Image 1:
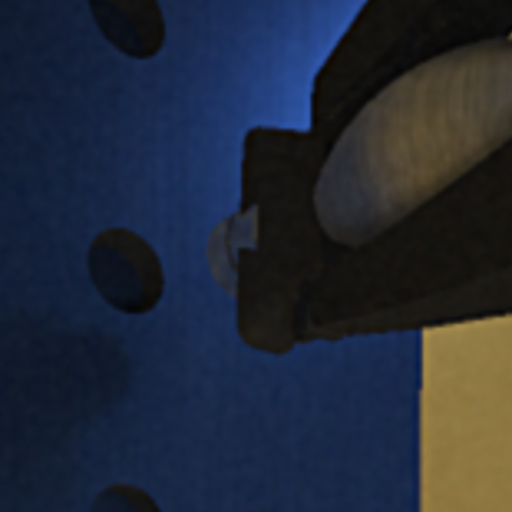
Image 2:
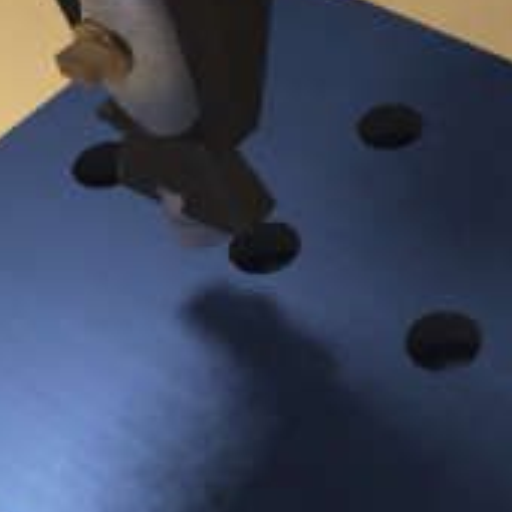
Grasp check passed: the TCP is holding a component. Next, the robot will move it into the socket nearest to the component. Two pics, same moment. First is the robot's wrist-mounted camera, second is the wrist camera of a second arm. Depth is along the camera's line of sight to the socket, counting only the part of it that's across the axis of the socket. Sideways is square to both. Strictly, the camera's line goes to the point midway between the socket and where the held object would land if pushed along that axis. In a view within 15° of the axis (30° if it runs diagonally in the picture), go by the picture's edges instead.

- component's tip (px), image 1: [238, 260]
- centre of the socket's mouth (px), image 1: [127, 271]
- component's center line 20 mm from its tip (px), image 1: [344, 205]
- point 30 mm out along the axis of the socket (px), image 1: [260, 167]
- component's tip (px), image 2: [206, 226]
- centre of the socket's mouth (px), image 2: [264, 247]
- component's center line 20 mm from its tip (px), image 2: [171, 115]
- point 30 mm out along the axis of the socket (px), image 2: [231, 93]
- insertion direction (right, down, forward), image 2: [0.04, 0.72, 0.69]
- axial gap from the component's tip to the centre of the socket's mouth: 12 mm
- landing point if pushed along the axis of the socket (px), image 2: [221, 284]
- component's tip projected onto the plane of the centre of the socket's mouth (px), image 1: [188, 292]
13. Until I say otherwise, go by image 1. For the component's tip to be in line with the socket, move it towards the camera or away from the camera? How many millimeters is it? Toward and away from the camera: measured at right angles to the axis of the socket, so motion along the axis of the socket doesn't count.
6 mm towards
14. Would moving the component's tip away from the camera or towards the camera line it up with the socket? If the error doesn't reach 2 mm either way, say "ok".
towards
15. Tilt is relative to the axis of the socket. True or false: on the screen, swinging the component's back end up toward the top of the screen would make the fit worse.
False
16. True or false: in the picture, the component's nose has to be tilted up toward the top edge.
False
